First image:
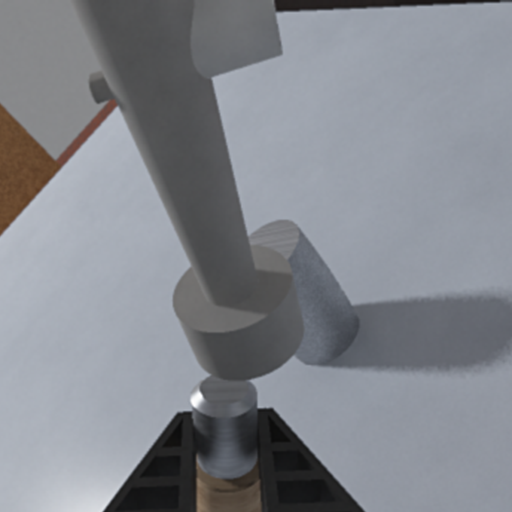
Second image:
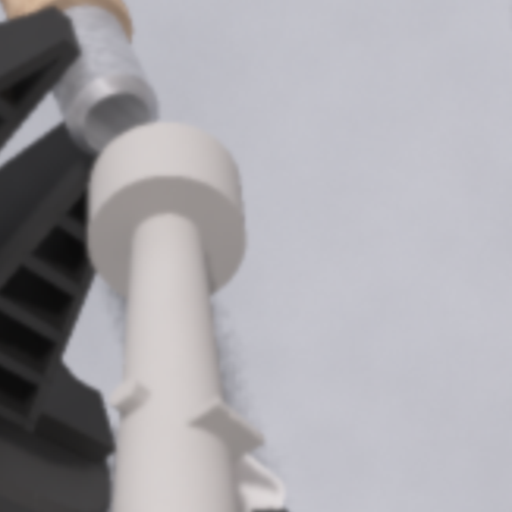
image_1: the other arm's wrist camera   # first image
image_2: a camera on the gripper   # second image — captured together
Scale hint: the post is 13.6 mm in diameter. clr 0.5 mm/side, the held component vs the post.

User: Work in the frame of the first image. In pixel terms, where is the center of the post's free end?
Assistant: (223, 388)
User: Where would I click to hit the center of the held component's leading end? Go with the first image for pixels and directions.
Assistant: (248, 337)
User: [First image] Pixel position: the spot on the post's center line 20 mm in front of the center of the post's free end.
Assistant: (219, 302)
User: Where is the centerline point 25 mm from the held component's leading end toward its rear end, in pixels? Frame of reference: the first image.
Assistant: (210, 227)
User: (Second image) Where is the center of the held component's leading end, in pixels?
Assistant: (165, 189)
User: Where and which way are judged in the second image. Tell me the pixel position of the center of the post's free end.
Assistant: (116, 123)
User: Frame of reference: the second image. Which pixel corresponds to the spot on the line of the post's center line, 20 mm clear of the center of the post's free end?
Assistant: (156, 209)
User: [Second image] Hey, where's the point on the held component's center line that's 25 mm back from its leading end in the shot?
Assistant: (169, 301)
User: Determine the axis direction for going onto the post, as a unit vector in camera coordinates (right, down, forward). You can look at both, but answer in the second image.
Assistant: [-0.29, -0.76, 0.58]
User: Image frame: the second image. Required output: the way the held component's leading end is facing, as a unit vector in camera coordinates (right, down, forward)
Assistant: [-0.03, -0.75, 0.66]
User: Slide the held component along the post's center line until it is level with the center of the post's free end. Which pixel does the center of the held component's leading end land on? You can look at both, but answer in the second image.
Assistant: (142, 140)
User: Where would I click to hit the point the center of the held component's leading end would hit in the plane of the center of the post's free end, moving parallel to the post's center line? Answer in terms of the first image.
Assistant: (248, 385)
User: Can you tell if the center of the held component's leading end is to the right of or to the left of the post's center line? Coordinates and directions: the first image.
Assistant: right
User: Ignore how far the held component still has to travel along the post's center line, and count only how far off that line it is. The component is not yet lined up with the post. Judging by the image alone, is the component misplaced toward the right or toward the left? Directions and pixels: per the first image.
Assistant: Toward the right
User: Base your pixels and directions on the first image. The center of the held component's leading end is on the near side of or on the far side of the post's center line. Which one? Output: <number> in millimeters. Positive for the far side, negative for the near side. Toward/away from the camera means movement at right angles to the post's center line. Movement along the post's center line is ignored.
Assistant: 0.5
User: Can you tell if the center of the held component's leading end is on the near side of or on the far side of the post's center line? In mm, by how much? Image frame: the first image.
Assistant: far side, 0.5 mm
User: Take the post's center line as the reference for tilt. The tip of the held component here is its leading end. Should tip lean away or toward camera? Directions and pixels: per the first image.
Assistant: toward
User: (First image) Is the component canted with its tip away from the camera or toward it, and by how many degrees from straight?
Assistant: Tip away from the camera, 9°
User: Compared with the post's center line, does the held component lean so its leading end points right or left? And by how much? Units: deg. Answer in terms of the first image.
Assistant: right, 13°
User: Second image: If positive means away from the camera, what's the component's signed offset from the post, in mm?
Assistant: +4.5 mm
